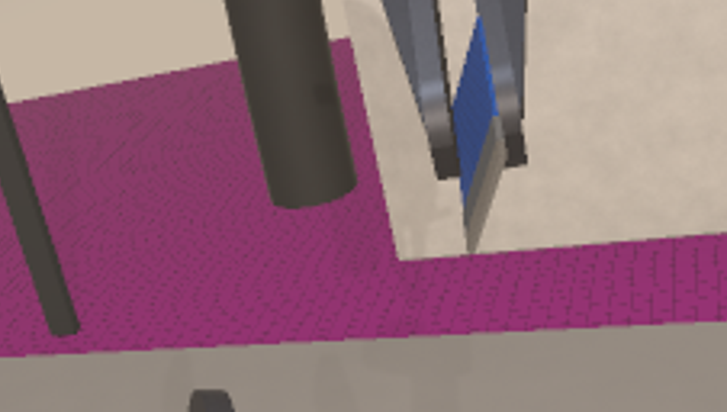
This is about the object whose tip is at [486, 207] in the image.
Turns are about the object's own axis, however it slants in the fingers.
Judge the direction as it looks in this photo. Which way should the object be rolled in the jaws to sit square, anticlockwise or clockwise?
anticlockwise
